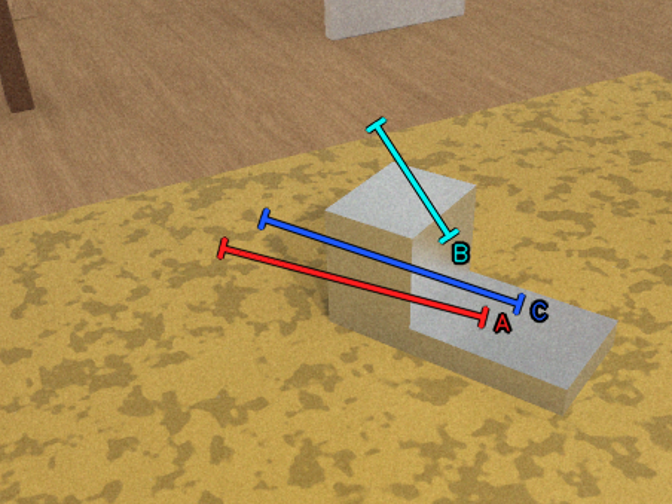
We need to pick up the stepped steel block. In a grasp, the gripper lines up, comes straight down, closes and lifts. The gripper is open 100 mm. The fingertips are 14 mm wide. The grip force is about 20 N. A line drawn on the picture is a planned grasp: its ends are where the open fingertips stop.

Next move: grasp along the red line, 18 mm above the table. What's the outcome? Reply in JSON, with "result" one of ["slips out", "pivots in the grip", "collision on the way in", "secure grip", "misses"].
{"result": "secure grip"}
